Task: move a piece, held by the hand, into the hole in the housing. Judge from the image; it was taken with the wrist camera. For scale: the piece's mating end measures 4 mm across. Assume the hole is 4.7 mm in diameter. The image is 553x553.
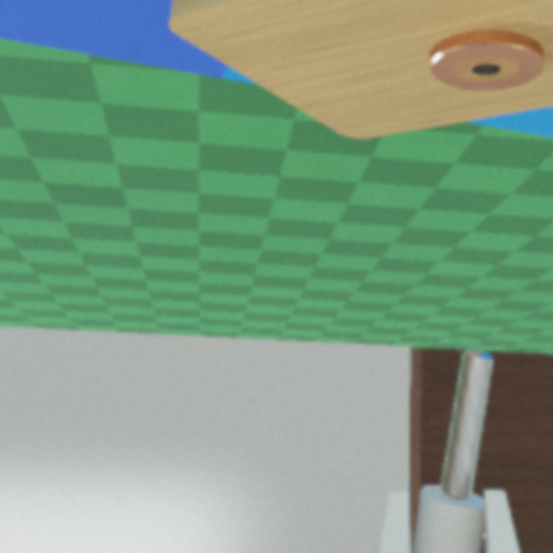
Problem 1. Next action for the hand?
Tilt the piece's tail end 11° right and 14° to the near side, pivoting on its tip. Shift the piece 2.3 mm right and 5.9 mm to the far side. Then push it straight in.
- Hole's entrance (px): [486, 69]
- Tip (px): [478, 350]
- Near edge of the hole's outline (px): [486, 63]
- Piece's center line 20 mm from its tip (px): [452, 513]
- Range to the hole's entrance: 14.6 cm
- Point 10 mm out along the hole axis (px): [488, 128]
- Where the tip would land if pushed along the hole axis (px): [471, 53]
